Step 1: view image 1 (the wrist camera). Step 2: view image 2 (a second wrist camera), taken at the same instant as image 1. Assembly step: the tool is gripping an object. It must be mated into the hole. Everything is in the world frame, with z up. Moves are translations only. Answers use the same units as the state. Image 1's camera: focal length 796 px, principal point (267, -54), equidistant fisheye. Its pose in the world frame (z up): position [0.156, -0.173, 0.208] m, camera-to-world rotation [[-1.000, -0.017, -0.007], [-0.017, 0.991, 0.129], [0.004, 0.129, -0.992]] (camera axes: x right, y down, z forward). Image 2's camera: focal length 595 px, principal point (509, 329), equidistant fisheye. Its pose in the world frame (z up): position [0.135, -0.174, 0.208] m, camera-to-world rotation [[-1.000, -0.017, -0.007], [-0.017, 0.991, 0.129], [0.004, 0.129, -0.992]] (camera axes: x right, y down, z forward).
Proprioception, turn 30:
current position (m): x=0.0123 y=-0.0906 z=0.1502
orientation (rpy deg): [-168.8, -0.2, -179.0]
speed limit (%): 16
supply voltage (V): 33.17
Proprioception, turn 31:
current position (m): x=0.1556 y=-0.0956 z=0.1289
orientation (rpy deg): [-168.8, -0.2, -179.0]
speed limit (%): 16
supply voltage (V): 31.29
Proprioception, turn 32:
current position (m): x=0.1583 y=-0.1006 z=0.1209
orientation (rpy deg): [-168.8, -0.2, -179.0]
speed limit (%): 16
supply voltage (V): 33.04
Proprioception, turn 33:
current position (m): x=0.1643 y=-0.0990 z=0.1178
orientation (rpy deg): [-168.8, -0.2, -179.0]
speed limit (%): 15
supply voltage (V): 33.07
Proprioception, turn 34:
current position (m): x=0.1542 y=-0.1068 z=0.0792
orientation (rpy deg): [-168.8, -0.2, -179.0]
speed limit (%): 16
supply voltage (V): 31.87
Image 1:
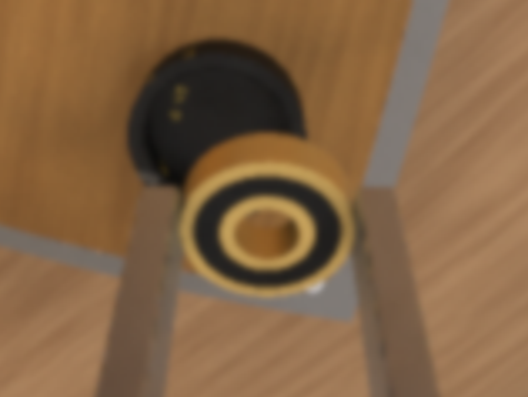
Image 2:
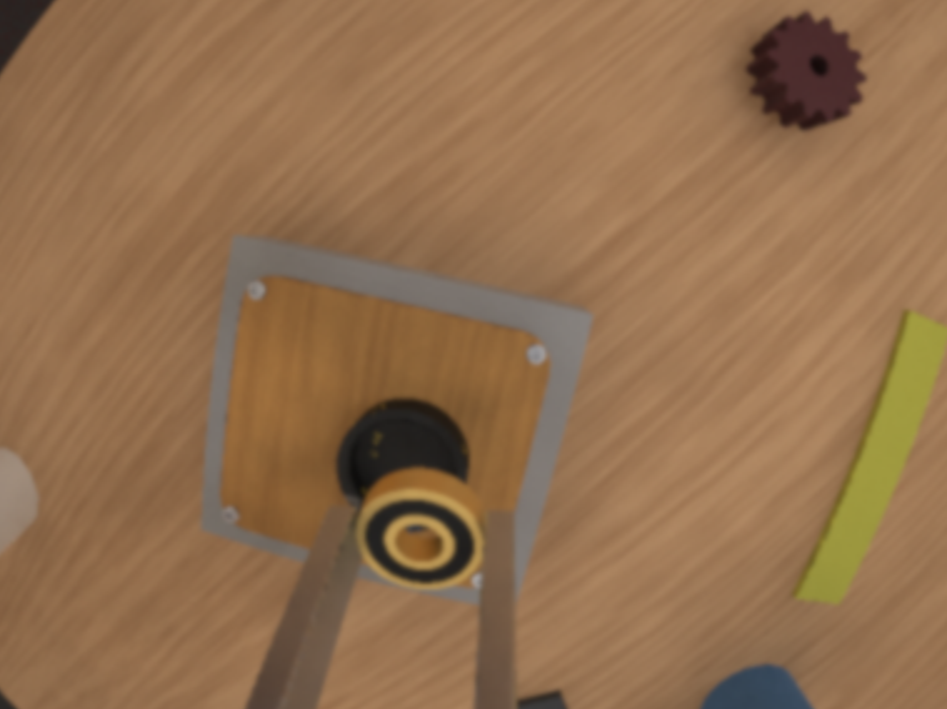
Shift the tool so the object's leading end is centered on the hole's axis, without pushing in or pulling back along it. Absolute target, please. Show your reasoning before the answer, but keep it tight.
Now at x=0.1542 y=-0.1068 z=0.0792
Move by x=0.0110 y=-0.0007 z=0.0000
x: 0.1542 + 0.0110 = 0.1652
y: -0.1068 - 0.0007 = -0.1075
z: 0.0792 + 0.0000 = 0.0792
Answer: x=0.1652 y=-0.1075 z=0.0792
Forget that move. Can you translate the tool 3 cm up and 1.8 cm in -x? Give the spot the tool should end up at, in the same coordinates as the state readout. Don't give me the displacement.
x=0.1362 y=-0.1068 z=0.1092
